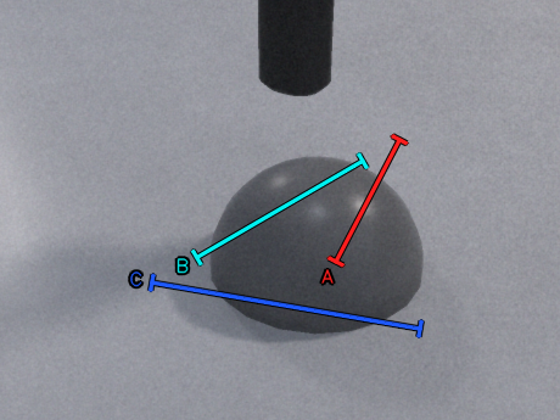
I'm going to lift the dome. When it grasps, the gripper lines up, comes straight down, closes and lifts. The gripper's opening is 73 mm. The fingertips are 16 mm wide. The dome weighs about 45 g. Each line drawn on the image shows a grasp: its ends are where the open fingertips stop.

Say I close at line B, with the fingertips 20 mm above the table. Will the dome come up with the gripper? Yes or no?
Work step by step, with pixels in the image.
Open fingertips: [196, 257] and [362, 160]
Way in: clear.
The fingers overlap it by 13 mm from their tips.
They meet a corner or a slope.
That's too steep for friction to hold.
Answer: No
